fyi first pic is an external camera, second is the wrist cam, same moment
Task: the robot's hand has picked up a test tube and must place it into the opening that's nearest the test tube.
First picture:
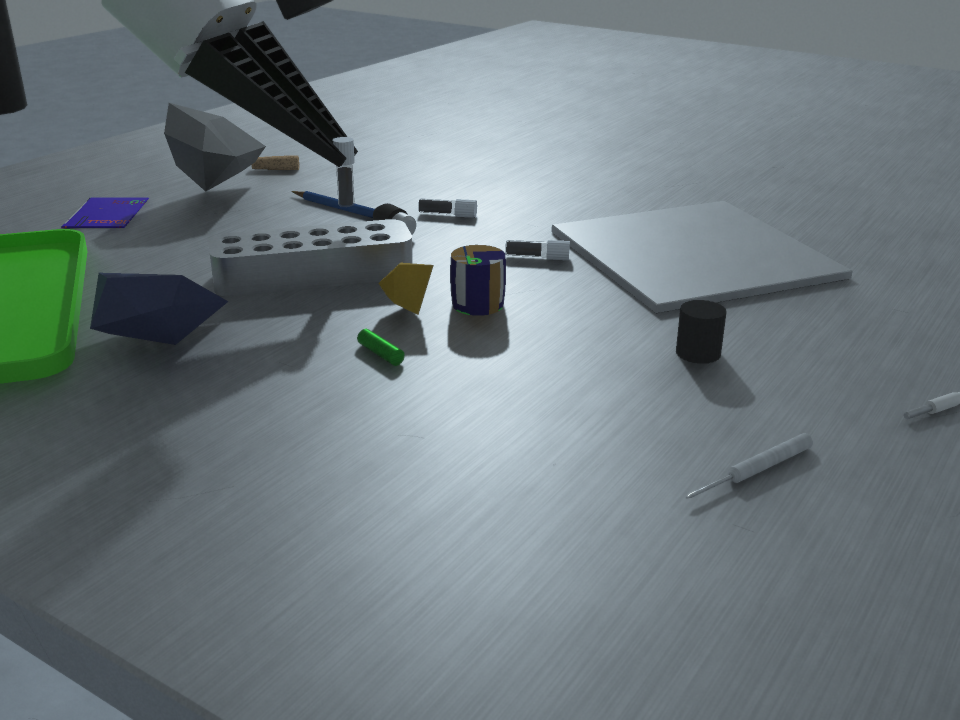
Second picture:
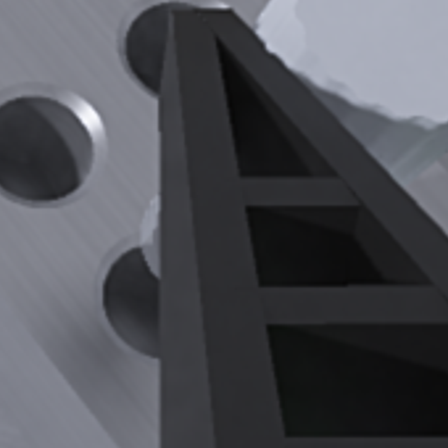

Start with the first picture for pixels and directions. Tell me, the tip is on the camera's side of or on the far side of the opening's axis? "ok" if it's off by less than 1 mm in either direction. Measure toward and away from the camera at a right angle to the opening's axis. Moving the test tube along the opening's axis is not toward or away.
Far side
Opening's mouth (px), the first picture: (347, 229)
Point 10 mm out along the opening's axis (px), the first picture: (346, 215)
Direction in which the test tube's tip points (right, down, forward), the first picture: [-0.01, 0.89, 0.45]
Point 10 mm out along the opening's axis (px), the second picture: (195, 267)
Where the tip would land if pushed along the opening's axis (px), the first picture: (347, 228)
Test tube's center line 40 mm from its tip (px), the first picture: (343, 145)
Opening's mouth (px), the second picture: (165, 297)
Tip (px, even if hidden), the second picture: (202, 245)
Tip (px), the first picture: (346, 204)
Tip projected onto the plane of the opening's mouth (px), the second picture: (151, 298)

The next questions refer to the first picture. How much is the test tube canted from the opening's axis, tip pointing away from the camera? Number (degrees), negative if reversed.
-1

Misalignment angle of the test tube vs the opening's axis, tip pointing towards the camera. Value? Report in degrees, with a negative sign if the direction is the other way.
1

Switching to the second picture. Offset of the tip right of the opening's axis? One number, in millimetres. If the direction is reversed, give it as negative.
-1.4

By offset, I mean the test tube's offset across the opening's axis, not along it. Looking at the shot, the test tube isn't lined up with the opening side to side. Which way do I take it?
Right
